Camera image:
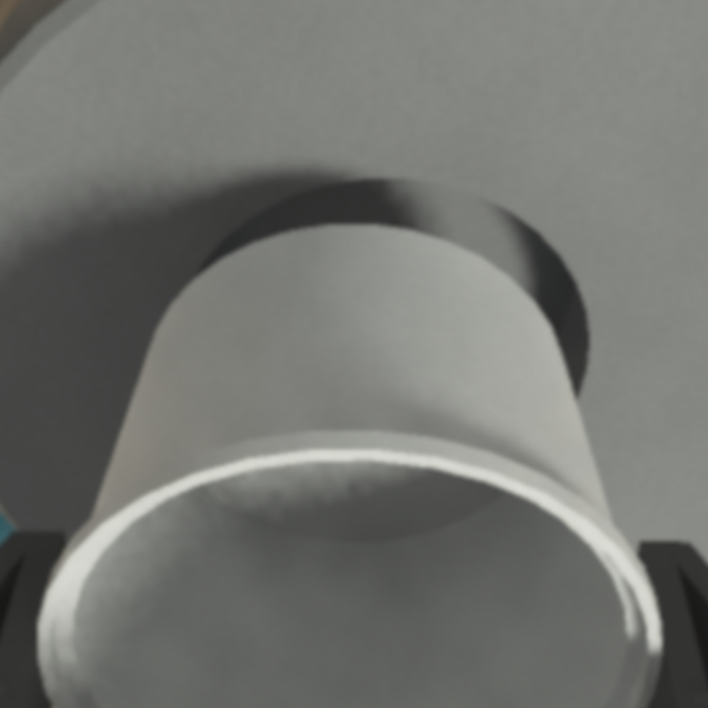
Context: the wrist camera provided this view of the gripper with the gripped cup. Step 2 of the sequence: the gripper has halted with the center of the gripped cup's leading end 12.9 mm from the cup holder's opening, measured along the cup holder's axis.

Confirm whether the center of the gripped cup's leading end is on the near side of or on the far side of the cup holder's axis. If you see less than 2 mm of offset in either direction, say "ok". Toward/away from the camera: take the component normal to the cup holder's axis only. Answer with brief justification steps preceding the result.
Leading end at (356, 398), cup holder at (383, 359)
Gap along the axis ≈ 12.9 mm
Pushed straight in, it lands at (354, 320)
Its miss has a component of 40.2 px to the near side
Scale that way ≈ 7.66 px/mm
Offset = 40.2 / 7.66 = 5.2 mm
=> near side
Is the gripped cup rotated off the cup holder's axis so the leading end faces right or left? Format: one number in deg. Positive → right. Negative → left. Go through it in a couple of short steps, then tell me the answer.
Leading end at (356, 398)
30 mm back along its center line: (352, 635)
If it were straight, that would be at (360, 626)
The difference has a component of 8.6 px left
At about 12.02 px/mm, that's 8.6 / 12.02 = 0.7 mm
Its back end leans asin(0.7 / 30) = 1° that way, so its leading end points right
=> 1
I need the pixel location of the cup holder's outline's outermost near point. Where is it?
(379, 178)
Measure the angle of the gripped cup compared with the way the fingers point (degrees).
0 degrees
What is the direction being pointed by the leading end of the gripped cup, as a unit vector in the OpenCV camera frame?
[-0.02, -0.71, 0.71]
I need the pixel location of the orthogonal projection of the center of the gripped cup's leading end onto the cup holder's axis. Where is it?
(386, 438)
